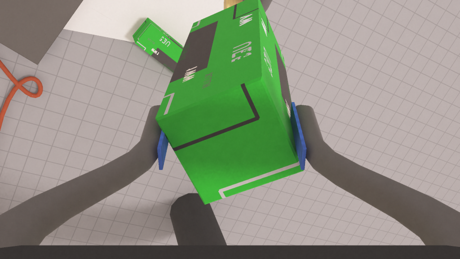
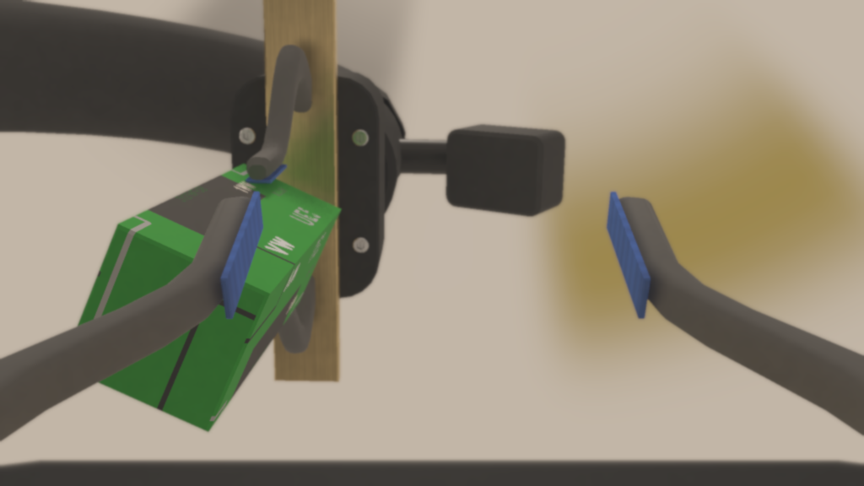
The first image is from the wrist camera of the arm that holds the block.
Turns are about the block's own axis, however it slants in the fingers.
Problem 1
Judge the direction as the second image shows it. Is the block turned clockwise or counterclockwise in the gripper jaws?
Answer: Clockwise
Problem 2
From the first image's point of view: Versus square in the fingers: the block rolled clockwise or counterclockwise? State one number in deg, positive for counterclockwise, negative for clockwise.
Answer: 24.1
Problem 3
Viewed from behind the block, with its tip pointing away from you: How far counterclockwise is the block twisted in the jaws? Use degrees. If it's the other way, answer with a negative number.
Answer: 24.1
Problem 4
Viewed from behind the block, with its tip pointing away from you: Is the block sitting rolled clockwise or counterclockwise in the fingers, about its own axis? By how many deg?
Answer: Counterclockwise, 24.1 deg
